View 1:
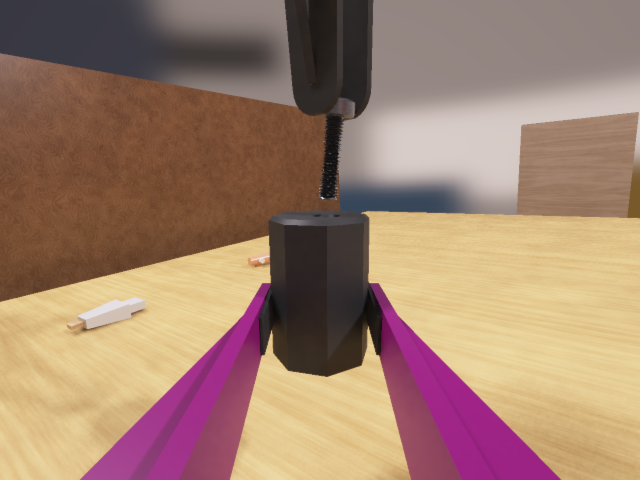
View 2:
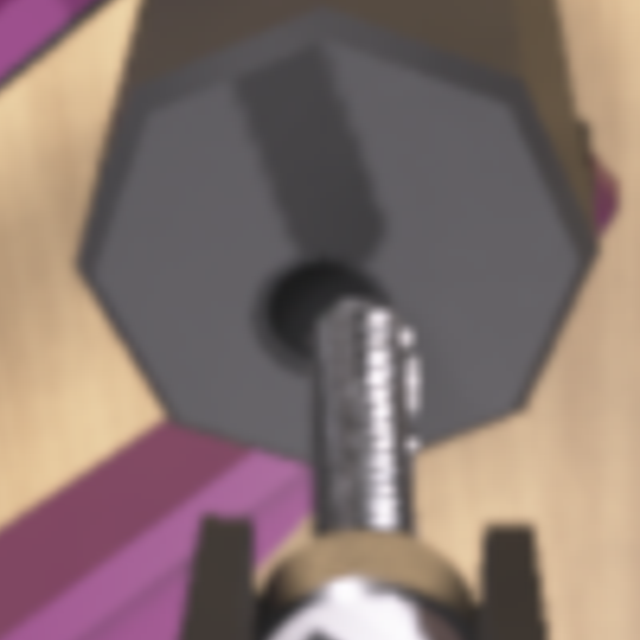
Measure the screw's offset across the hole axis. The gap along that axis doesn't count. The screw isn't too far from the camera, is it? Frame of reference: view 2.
No, it isn't.
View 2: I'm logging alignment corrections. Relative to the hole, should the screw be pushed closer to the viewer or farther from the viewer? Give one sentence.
It should be pushed farther from the viewer.
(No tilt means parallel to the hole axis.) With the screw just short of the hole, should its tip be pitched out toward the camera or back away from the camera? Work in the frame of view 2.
Back away from the camera
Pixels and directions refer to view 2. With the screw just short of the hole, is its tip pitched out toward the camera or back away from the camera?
Out toward the camera
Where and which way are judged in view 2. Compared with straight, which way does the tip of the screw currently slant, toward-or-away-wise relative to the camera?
Toward the camera
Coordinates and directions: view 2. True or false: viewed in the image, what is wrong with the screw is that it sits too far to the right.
True
